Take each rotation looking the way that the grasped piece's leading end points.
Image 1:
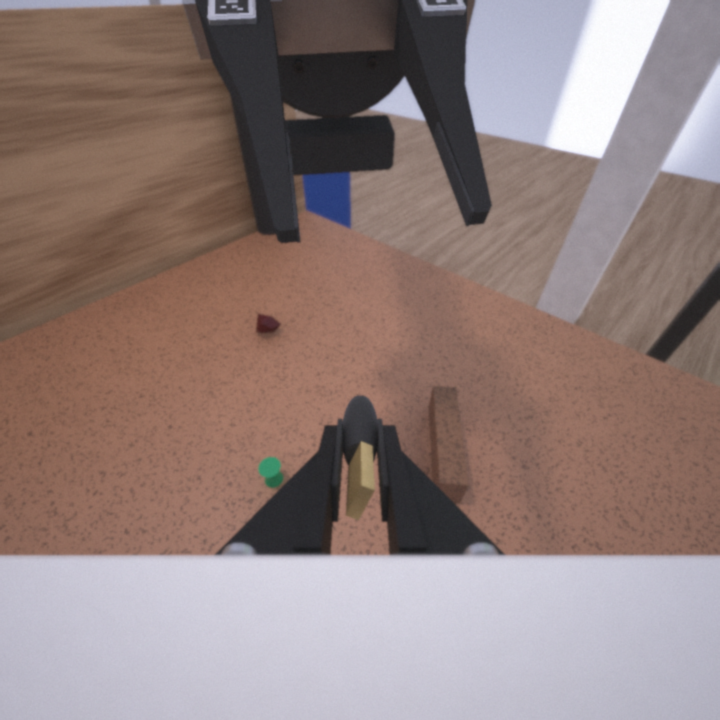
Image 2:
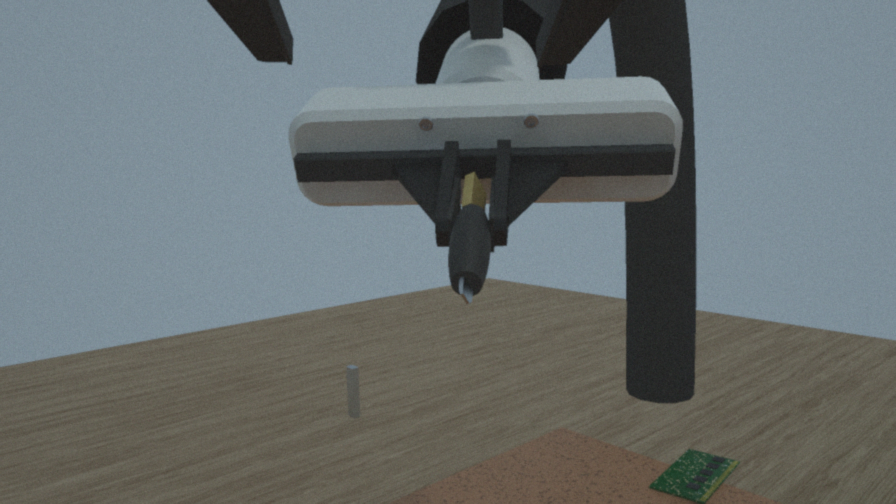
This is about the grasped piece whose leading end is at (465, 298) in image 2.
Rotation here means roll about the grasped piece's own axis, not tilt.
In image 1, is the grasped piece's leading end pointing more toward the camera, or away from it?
away
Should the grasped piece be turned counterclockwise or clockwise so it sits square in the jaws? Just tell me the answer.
counterclockwise
